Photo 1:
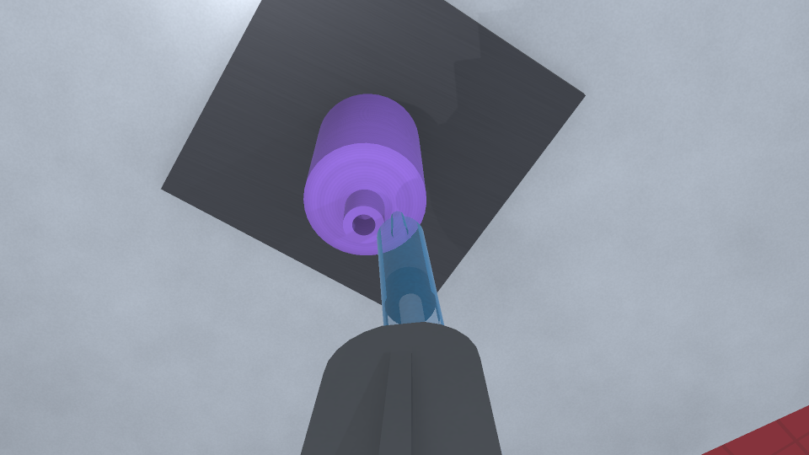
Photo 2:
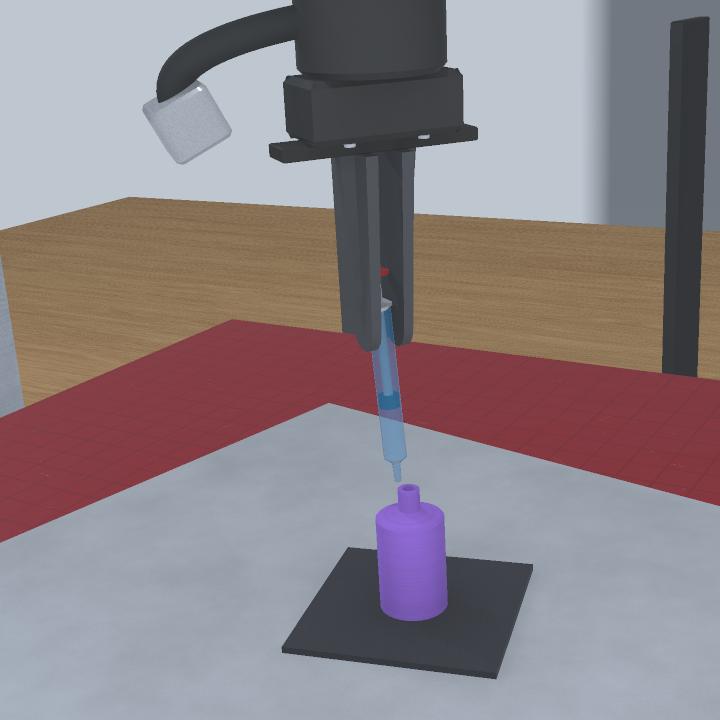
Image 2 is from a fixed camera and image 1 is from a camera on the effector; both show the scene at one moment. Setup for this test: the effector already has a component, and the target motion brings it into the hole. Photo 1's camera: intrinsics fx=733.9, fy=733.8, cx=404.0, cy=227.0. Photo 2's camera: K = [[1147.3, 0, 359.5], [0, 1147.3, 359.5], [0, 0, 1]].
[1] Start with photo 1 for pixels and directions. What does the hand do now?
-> Swing the component's rear end 2.3° left and 2.7° away from the camera, pivoting on its tip. Move the component 8.3 mm left and 2.7 mm away from the camera. Then guide it straight in.
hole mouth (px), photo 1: (363, 225)
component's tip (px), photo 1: (397, 217)
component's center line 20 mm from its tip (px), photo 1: (402, 251)
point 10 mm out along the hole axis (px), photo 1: (362, 243)
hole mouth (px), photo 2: (408, 488)
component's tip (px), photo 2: (398, 480)
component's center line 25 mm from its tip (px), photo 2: (392, 431)
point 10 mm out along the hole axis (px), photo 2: (407, 469)
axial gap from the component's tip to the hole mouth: 0.8 mm
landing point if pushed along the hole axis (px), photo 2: (398, 482)
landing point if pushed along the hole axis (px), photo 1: (397, 215)
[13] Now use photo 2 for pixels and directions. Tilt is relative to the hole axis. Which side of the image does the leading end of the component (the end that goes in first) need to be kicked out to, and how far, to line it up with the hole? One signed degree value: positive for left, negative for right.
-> 3.2°
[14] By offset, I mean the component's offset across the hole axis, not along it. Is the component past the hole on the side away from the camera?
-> Yes
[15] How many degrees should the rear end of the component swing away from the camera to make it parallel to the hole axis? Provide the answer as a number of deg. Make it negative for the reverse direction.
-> -1.5
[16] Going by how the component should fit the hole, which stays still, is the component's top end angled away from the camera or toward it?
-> The top end is angled 1.5 degrees away from the camera.
